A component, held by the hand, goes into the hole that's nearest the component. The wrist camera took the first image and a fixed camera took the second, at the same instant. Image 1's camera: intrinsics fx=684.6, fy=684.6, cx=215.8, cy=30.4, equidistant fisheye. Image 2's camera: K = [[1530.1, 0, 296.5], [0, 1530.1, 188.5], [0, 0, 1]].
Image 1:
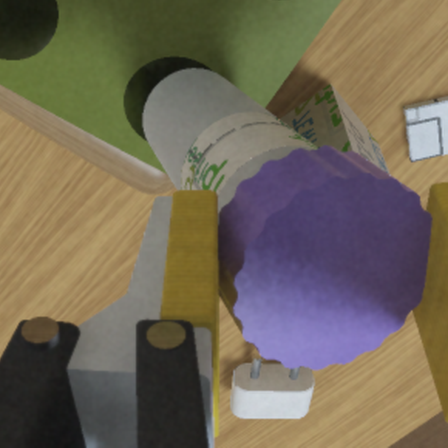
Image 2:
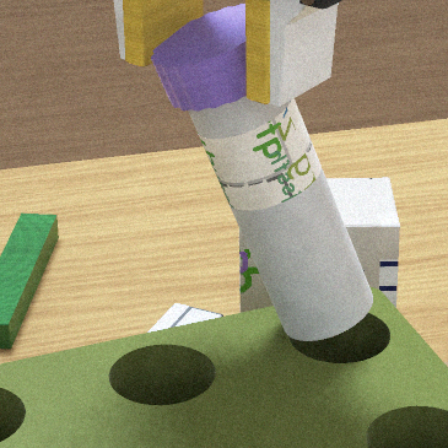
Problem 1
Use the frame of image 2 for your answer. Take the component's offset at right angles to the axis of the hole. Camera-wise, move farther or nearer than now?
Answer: Nearer
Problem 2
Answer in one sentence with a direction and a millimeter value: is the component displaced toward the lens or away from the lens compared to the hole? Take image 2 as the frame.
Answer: It is displaced 3.7 mm away from the lens.
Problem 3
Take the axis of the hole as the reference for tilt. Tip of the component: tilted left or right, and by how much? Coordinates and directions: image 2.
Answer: Right by 20.5°
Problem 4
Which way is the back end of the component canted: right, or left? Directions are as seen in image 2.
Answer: It's canted left.
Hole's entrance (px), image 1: (176, 105)
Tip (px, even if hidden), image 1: (191, 116)
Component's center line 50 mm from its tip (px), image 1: (250, 180)
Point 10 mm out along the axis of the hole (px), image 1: (173, 122)
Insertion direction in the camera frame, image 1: [0.01, -0.36, 0.93]
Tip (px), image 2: (329, 314)
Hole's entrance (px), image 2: (339, 334)
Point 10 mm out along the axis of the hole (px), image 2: (340, 305)
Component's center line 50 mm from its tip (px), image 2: (269, 171)
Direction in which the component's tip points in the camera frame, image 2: [0.34, 0.83, 0.43]
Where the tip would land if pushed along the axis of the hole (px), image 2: (329, 327)
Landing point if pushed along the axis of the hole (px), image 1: (192, 109)
